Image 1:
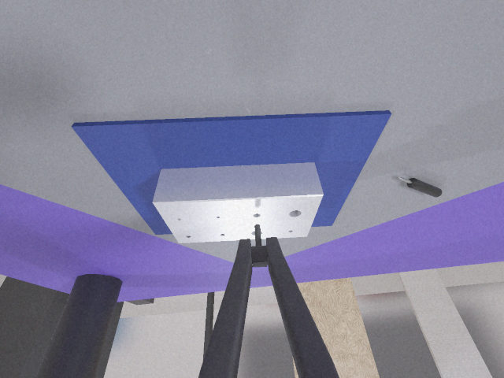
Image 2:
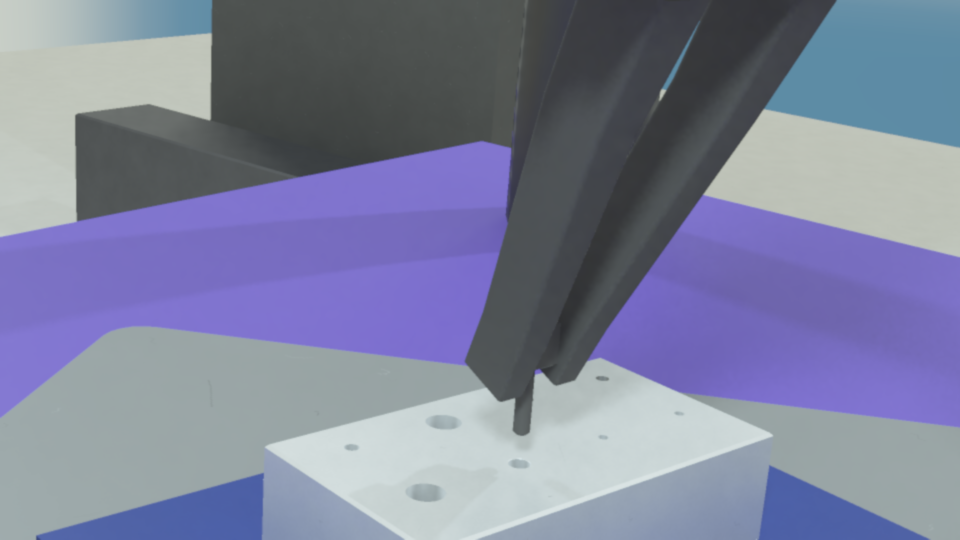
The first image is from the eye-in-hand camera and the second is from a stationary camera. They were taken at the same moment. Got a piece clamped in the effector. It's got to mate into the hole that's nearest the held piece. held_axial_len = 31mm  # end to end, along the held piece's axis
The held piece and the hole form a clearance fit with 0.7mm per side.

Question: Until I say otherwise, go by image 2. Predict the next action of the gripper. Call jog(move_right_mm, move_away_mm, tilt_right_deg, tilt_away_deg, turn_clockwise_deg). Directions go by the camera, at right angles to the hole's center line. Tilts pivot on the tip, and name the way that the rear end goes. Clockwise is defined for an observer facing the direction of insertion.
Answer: jog(0.2, -0.2, 0, 0, 0)
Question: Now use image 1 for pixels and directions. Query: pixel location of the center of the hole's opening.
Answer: [256, 215]
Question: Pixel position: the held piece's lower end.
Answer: [257, 225]
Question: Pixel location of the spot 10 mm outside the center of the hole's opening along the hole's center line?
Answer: [257, 226]
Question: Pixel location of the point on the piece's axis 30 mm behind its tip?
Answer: [259, 263]
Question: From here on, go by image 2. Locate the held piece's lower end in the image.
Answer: [521, 433]
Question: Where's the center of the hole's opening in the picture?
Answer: [519, 463]
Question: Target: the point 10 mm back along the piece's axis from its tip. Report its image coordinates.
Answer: [524, 396]
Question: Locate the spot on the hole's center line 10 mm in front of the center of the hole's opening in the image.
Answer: [522, 427]
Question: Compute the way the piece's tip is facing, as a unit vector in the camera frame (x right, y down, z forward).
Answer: [-0.07, 0.95, 0.30]
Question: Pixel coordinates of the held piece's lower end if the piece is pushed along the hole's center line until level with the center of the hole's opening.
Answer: [518, 463]
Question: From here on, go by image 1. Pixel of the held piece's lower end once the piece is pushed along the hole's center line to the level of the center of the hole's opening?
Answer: [256, 215]
